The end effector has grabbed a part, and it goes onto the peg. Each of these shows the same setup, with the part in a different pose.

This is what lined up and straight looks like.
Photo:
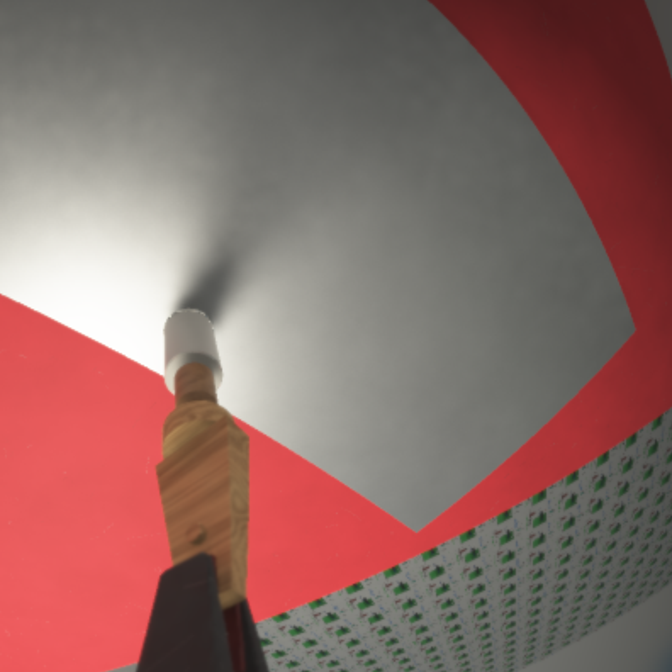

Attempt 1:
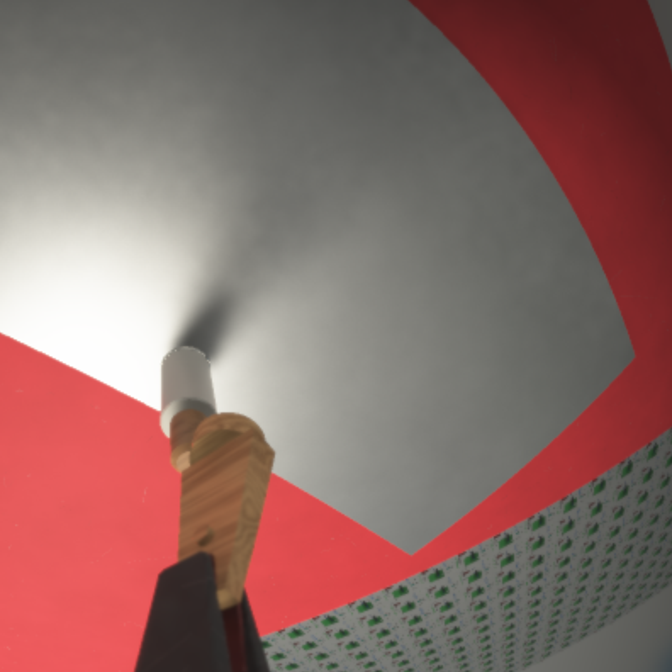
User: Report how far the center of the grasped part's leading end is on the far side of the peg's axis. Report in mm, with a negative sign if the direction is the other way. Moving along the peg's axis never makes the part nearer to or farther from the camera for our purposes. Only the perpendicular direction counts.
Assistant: -8.5

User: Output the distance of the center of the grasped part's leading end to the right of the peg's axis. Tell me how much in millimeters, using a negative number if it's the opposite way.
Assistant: 12.7

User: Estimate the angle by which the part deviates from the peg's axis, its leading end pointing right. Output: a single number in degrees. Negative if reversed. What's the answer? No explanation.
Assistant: 10

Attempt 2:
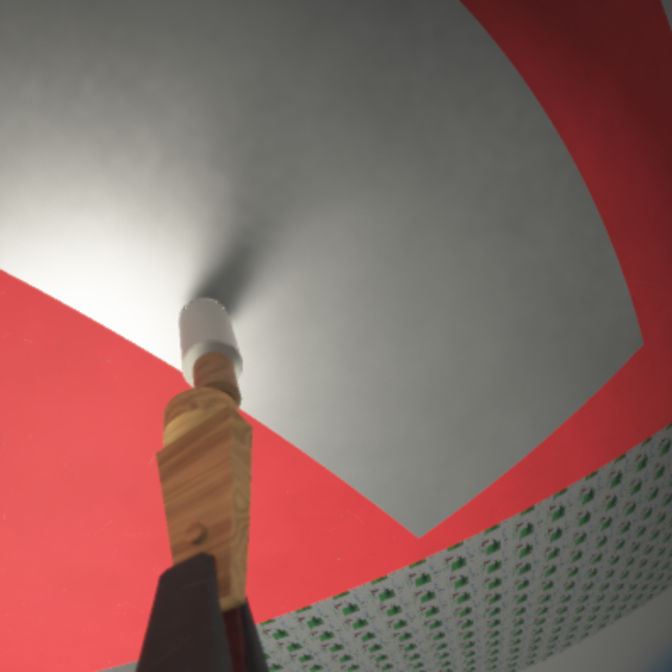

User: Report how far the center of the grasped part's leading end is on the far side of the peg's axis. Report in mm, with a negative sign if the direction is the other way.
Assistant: 0.1

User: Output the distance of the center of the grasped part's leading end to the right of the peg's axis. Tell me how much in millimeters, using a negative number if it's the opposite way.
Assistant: -5.9

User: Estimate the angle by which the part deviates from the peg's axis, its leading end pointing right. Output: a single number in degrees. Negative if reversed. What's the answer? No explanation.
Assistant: 1

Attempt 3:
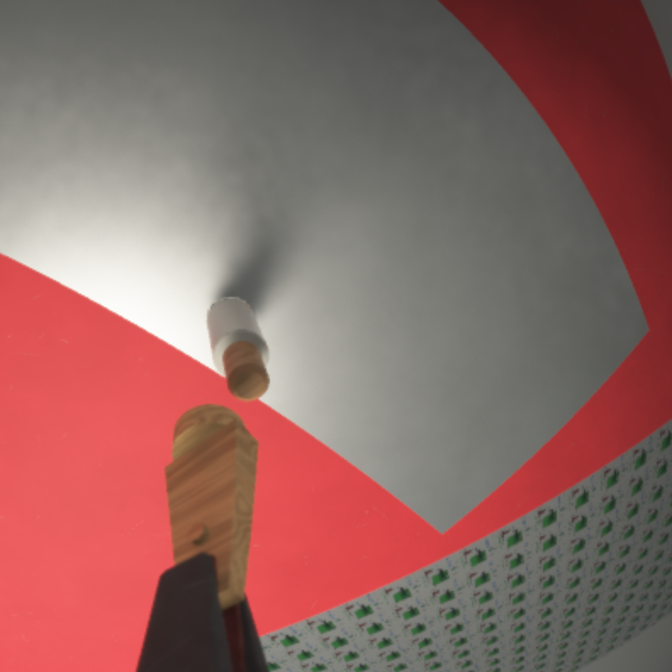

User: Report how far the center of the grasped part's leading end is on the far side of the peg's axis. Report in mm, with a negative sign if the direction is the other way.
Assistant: 5.3

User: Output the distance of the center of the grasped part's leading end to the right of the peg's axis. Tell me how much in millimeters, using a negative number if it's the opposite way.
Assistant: -15.2

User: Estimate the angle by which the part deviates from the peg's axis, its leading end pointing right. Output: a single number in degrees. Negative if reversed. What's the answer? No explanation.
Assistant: 3

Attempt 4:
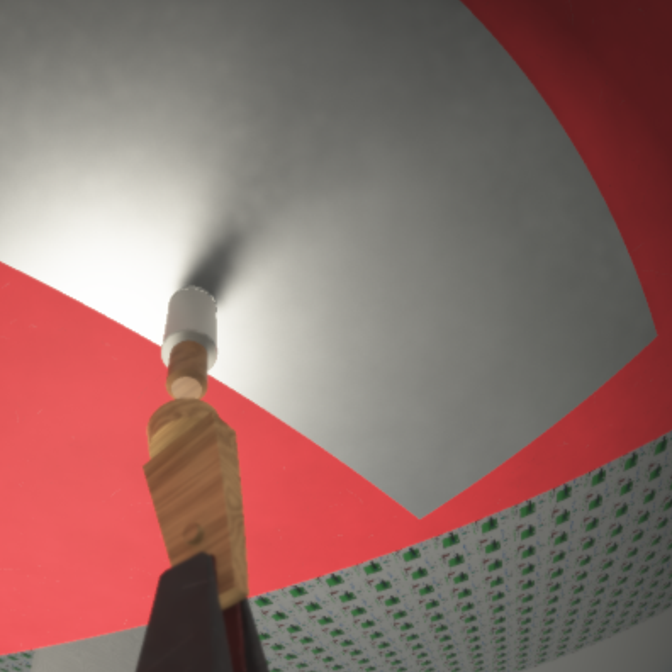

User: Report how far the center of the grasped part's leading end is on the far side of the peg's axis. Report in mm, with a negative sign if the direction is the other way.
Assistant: -0.1

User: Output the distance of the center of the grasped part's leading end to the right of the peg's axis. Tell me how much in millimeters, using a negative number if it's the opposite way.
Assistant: 0.2

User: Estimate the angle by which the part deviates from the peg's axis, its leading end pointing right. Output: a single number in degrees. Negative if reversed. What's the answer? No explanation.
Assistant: -10

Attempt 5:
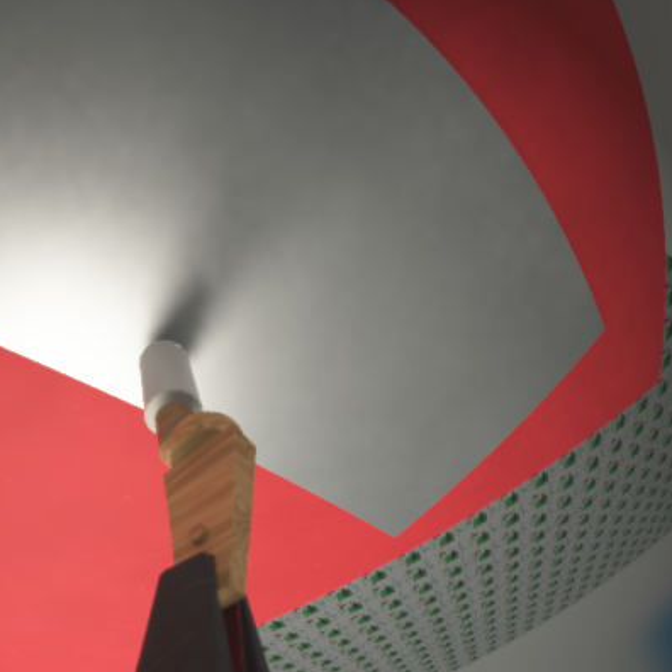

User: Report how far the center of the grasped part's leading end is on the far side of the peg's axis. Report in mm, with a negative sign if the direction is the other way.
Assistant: -4.8

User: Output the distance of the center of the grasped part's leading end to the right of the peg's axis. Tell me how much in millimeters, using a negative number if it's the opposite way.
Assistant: 9.1

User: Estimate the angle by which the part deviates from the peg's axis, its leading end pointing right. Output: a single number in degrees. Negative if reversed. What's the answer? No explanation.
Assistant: 7

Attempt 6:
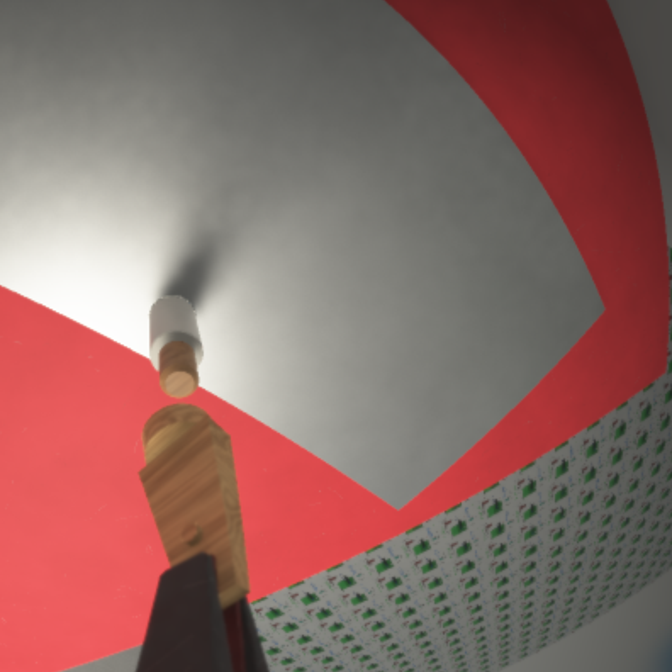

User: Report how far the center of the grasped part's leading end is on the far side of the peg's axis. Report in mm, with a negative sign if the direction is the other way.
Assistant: 0.8

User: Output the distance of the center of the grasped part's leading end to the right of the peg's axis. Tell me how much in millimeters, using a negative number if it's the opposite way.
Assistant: -1.9

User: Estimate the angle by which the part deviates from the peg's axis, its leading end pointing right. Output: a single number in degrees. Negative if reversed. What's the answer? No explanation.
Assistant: -6

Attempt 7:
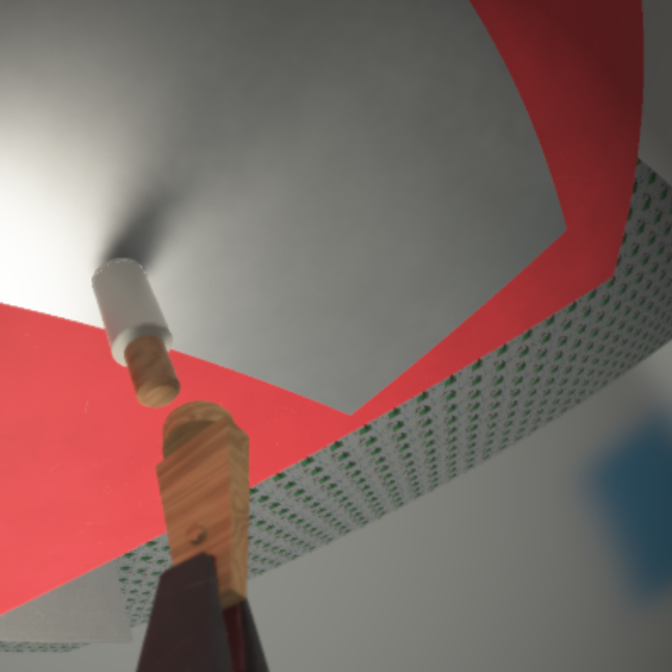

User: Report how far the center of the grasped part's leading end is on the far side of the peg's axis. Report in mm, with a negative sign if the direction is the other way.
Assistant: 6.3

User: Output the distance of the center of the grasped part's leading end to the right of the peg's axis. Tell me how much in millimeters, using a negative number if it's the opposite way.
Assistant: 7.6

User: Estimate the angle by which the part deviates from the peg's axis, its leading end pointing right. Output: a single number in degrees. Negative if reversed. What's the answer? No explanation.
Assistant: 10
